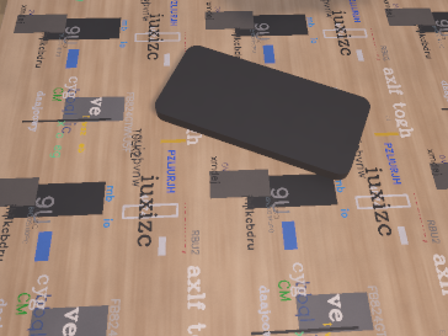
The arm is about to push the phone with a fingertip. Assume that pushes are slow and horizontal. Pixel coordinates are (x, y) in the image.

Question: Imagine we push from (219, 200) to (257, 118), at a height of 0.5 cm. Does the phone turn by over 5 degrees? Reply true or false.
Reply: false
